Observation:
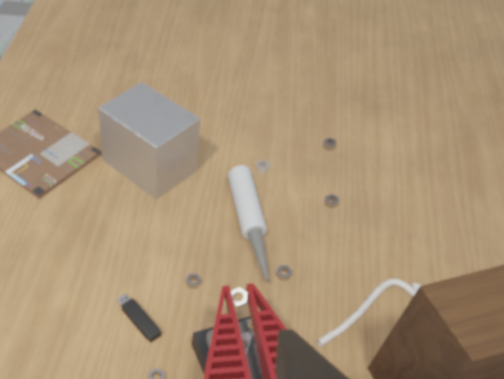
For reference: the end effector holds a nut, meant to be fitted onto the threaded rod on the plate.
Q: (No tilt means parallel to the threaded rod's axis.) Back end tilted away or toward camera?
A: toward

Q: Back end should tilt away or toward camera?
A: away

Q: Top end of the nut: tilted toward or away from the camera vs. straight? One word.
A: toward

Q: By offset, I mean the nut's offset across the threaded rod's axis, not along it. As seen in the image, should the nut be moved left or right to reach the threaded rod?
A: Right

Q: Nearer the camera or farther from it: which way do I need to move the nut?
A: Nearer the camera.

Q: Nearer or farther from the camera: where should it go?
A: nearer

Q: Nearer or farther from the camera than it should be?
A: farther
